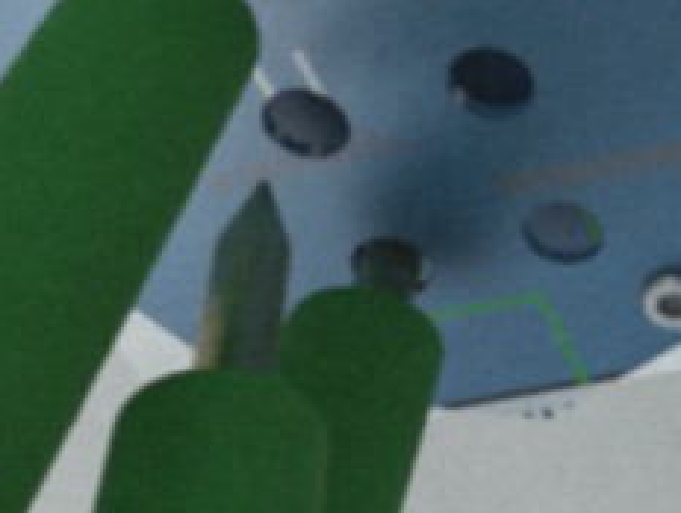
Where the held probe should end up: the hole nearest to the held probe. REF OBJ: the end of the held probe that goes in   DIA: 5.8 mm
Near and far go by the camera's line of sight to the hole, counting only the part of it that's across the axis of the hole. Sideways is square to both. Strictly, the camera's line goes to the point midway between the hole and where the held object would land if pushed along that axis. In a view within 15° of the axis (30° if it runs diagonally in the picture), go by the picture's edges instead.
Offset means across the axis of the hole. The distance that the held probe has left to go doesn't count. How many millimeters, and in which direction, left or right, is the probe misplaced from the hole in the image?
1.1 mm, left
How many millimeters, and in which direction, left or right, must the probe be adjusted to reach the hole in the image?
1.1 mm, right
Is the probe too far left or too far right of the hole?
left
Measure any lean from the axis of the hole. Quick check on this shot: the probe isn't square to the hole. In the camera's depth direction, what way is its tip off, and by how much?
Away from the camera, 6°
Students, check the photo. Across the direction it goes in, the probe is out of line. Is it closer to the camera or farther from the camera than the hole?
Farther
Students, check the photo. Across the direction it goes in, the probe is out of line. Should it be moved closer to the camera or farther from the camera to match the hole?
Closer
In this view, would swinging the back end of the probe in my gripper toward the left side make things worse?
No
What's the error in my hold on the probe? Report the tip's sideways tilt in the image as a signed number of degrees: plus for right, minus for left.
-9°
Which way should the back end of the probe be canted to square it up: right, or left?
It should be canted left.
